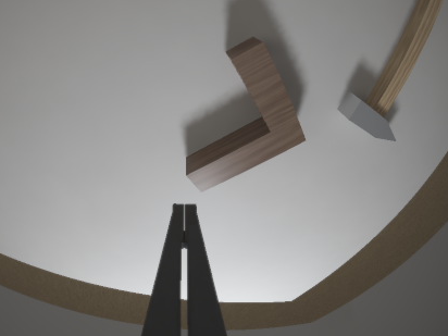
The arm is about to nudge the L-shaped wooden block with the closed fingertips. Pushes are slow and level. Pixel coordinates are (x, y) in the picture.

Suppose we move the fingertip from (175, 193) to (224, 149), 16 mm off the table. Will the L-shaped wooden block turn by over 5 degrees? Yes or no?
No
